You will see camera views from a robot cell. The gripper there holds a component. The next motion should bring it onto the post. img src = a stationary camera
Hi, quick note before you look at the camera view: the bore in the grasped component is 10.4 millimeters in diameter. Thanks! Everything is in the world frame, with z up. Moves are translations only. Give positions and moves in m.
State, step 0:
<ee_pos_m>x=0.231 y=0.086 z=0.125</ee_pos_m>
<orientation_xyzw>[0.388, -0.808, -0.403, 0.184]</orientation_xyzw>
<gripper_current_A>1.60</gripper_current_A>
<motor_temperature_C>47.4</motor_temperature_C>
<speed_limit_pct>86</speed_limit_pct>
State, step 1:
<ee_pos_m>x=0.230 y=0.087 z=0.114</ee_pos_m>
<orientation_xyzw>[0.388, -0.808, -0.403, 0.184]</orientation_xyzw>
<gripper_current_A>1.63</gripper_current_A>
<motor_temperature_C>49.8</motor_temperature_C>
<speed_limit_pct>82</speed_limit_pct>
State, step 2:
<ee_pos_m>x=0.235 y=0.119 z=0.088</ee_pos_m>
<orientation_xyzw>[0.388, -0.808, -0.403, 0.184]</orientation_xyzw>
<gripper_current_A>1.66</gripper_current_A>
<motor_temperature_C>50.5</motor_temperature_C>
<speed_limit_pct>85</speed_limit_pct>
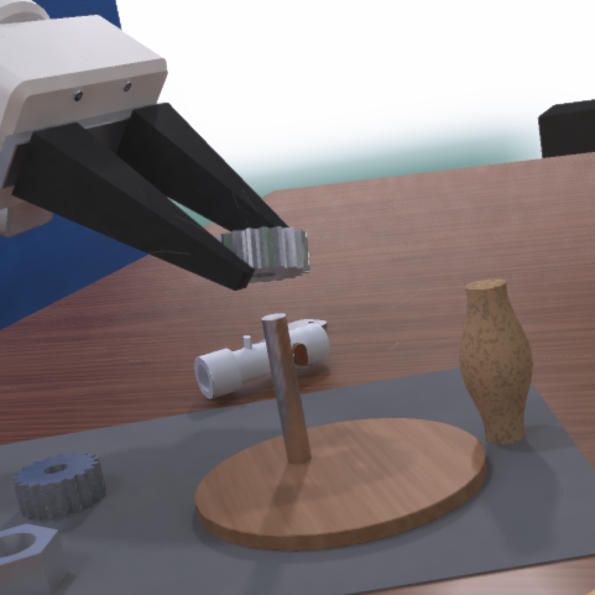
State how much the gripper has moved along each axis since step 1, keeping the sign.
x=0.005 y=0.032 z=-0.026
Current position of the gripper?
x=0.235 y=0.119 z=0.088
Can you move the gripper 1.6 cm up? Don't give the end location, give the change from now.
x=0.000 y=0.000 z=0.016
